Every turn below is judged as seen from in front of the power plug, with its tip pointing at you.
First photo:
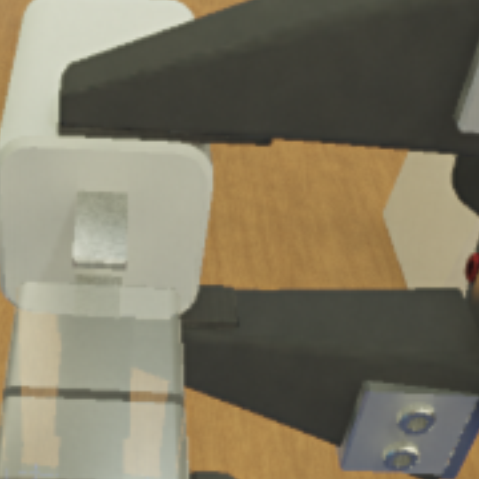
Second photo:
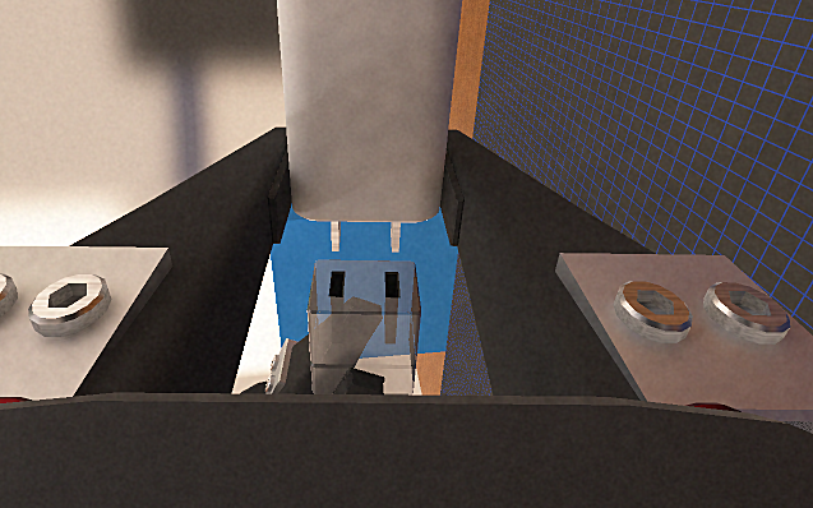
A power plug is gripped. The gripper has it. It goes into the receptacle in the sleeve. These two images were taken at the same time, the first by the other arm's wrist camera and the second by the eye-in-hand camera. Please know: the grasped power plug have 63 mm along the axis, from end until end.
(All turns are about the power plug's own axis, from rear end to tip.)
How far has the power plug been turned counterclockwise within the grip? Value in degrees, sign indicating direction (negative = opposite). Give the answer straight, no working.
0
